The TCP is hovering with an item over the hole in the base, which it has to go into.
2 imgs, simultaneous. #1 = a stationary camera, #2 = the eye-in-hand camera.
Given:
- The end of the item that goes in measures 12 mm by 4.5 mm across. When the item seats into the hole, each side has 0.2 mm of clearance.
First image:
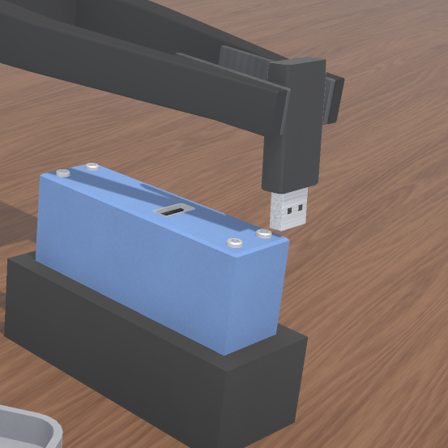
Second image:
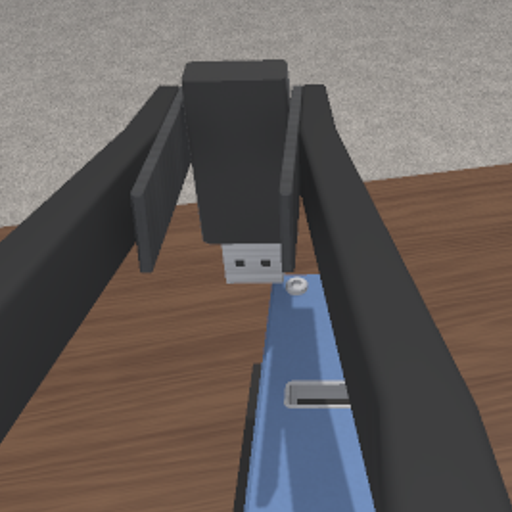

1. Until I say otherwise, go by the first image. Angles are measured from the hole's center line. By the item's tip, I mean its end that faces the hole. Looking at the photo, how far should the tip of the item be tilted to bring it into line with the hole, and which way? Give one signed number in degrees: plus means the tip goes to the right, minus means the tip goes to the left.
-4°

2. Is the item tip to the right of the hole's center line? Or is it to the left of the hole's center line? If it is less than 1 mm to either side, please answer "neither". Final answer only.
right

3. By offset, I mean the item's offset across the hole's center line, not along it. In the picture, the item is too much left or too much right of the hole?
Too much right

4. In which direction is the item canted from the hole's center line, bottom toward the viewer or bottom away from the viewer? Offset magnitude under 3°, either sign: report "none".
toward

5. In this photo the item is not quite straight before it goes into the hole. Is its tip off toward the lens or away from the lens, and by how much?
Toward the lens, 4°

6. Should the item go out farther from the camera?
Yes

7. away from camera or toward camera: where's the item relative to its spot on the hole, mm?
toward camera, 8 mm
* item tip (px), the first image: (287, 226)
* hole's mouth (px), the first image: (174, 209)
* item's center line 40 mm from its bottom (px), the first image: (295, 92)
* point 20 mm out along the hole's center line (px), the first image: (180, 147)
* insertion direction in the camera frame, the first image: [-0.06, 0.93, 0.37]
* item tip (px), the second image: (255, 276)
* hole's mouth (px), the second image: (324, 394)
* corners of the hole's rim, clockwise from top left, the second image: (290, 384), (359, 384), (359, 404), (288, 404)
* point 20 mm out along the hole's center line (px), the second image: (321, 304)
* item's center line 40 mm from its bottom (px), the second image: (239, 113)
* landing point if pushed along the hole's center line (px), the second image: (256, 283)
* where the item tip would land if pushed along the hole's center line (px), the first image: (286, 231)

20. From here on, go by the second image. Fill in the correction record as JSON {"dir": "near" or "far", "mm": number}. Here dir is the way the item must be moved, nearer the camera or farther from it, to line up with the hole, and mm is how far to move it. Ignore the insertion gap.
{"dir": "near", "mm": 33}

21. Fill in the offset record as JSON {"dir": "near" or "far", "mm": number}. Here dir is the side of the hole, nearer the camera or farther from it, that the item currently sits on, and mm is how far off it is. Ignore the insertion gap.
{"dir": "far", "mm": 33}

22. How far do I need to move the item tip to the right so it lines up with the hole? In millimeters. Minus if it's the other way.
12

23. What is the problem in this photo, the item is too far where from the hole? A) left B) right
A
